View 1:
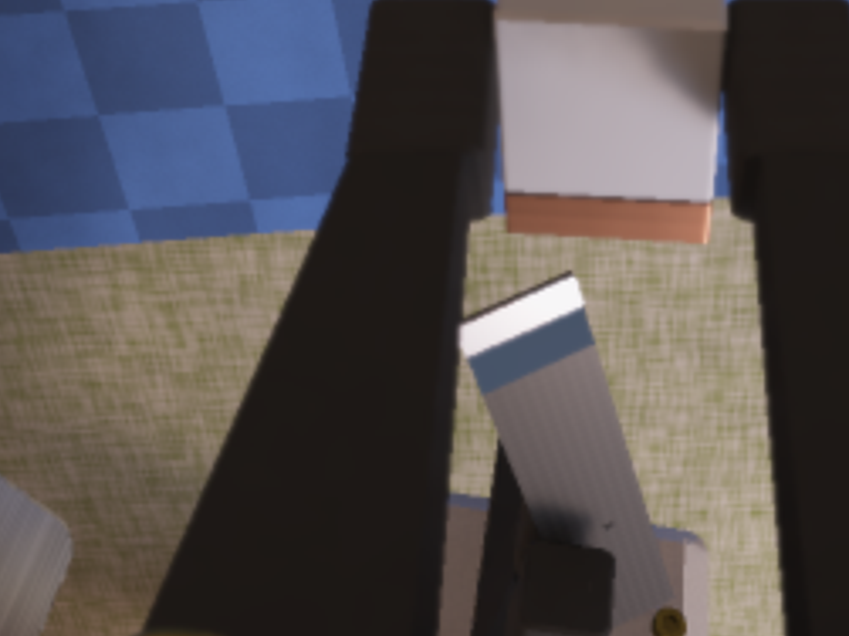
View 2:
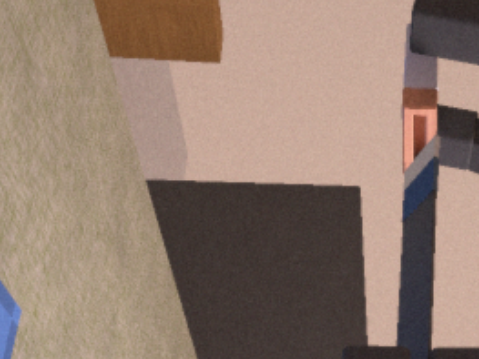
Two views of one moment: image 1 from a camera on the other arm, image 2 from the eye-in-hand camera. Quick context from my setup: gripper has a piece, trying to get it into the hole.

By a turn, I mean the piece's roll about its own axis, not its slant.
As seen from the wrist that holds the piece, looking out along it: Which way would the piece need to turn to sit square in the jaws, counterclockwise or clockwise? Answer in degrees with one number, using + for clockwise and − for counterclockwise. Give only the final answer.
-25
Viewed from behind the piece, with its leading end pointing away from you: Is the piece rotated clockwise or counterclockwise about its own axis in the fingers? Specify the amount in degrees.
25 degrees clockwise
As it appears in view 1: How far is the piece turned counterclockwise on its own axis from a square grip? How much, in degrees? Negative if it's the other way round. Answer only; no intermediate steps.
25
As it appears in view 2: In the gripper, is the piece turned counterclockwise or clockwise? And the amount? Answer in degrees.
25 degrees clockwise
